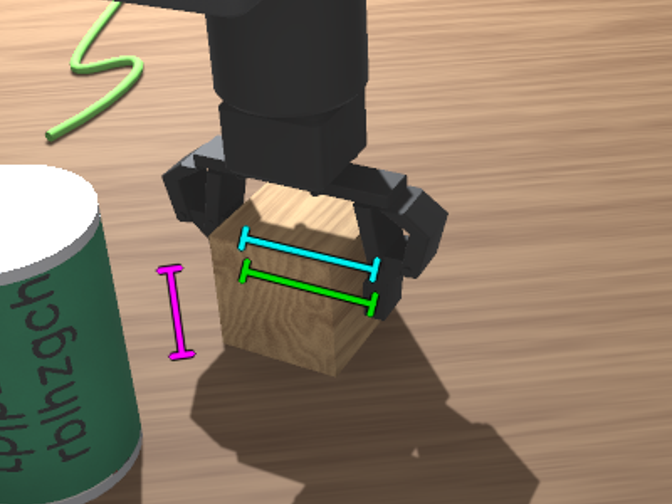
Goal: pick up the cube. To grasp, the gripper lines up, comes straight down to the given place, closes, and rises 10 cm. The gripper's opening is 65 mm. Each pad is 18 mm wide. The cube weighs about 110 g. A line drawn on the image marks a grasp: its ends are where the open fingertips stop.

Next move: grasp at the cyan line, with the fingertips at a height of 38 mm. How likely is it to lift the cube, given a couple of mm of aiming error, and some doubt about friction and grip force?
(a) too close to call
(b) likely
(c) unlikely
b
